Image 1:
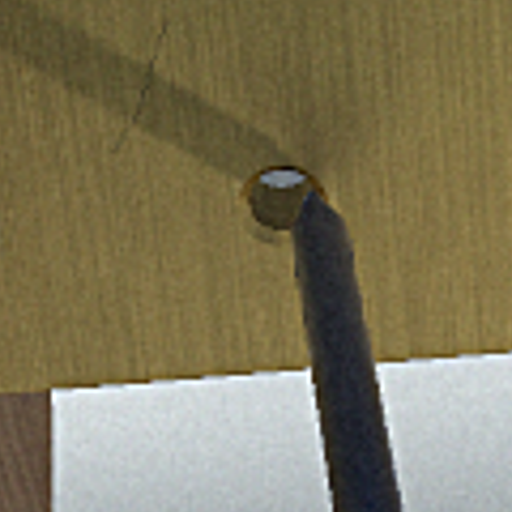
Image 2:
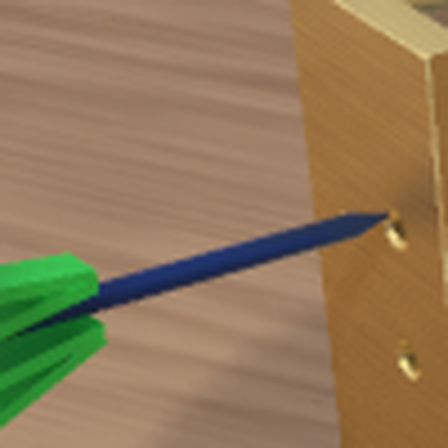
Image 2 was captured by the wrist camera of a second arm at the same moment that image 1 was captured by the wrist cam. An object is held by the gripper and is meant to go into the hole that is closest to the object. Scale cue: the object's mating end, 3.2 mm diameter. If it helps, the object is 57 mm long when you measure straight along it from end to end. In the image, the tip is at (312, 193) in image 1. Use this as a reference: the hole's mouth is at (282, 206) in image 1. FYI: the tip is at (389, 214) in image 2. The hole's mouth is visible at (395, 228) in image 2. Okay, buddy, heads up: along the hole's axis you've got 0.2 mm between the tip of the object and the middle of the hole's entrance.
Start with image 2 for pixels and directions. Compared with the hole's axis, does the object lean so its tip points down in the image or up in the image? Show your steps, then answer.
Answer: Tip at (389, 214)
30 mm back along its center line: (150, 282)
If it were straight, that would be at (151, 297)
The difference has a component of 14.7 px up in the image
At about 9.2 px/mm, that's 14.7 / 9.2 = 1.6 mm
Its rear end leans asin(1.6 / 30) = 3° that way, so its tip points down in the image
=> Down
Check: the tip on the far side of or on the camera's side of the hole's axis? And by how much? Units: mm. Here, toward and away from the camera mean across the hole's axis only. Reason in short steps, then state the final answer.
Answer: Image 2: tip at (389, 214), hole at (395, 228)
Image 1: tip at (312, 193), hole at (282, 206)
Let g be the gap along the axis, d the offset away from image 2's camera, and s the offset downward in image 2
s ≈ -1.8 mm
In image 2 it looks 0.0 mm out along the axis: 0.91 g + 0.42 d = 0.0
In image 1 it looks -0.6 mm out along the axis: 0.48 g - 0.71 d + 0.52 s = -0.6
Solving: g = 0.2 mm, d = -0.4 mm
=> Camera's side, 0.4 mm
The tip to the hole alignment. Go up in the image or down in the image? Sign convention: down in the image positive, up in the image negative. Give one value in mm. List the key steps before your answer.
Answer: Tip at (389, 214), hole at (395, 228)
Gap along the axis ≈ 0.2 mm
Pushed straight in, it lands at (390, 214)
Its miss has a component of 15.4 px up in the image
Scale that way ≈ 8.66 px/mm
Offset = 15.4 / 8.66 = 1.8 mm
=> 1.8
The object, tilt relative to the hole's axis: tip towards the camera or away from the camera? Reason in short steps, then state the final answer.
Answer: If it were straight, the object would be seen about 65° from end-on
It's seen about 63° from end-on
Its rear end leans 65 - 63 = 2° towards the camera, so its tip points away from the camera
=> Away
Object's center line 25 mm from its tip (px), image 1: (356, 446)
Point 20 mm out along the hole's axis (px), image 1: (286, 404)
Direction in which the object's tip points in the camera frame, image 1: [-0.07, -0.52, 0.85]
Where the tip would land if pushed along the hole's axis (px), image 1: (311, 192)
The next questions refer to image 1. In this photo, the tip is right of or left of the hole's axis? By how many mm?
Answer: Right, 1.6 mm
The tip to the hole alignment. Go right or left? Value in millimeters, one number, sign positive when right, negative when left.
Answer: -1.6
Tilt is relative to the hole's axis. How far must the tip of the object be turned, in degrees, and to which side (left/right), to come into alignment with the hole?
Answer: 4 degrees, right
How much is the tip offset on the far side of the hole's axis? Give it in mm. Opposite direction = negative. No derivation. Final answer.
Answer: -0.8
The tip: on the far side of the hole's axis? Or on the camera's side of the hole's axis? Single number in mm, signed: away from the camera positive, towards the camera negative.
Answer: -0.8
